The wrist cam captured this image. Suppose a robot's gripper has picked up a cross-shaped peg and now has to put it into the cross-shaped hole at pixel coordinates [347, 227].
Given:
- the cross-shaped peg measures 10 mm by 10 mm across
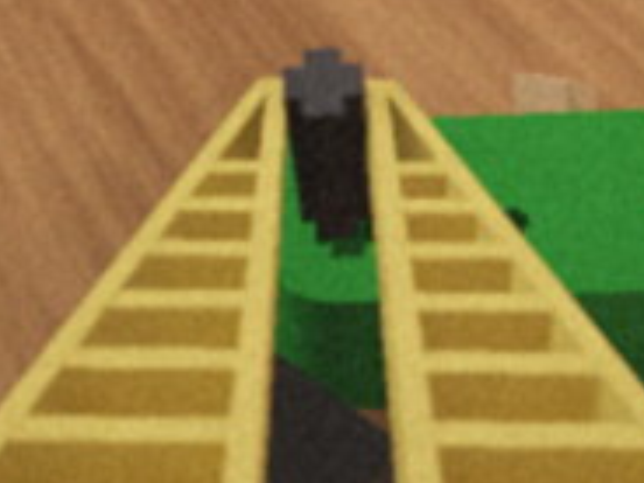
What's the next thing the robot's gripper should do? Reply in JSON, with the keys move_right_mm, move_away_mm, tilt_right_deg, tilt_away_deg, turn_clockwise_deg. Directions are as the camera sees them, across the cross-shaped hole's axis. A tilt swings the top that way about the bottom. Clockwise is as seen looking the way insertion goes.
{"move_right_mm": 1.6, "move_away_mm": 10.4, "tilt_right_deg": 2, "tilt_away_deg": 6, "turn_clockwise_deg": 0}
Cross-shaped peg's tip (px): [336, 206]
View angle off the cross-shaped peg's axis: 31°
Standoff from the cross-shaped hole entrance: 19.9 mm
